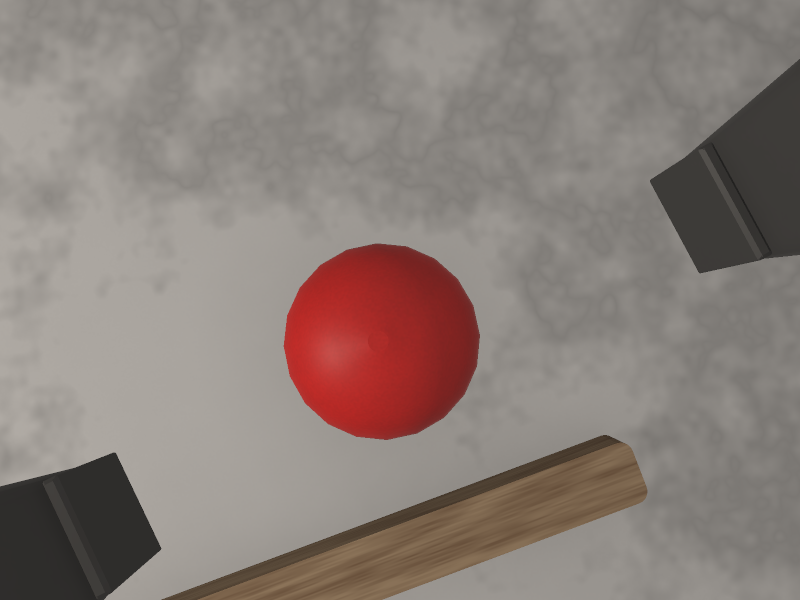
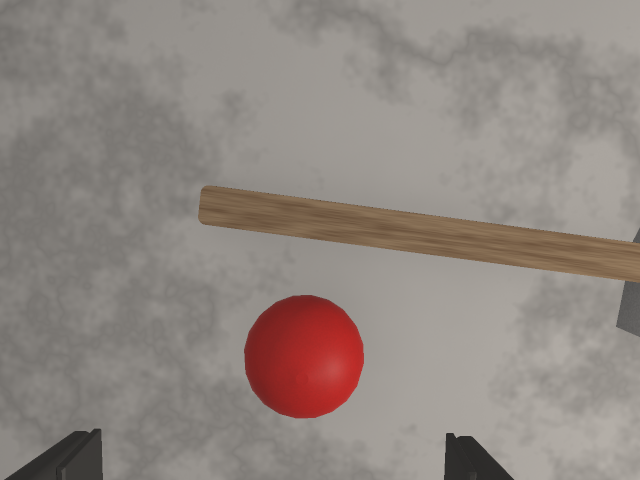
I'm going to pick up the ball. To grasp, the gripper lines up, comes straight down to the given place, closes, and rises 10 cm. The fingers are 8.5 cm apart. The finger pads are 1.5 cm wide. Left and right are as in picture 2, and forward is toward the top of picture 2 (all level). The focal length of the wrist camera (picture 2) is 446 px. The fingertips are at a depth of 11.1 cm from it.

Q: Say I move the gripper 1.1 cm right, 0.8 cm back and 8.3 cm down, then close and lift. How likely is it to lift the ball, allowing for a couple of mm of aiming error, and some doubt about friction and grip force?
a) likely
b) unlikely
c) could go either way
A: c

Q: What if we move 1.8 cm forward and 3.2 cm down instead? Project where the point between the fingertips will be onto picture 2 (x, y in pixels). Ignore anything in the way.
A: [283, 345]

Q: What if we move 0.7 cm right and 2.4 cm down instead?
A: [304, 412]
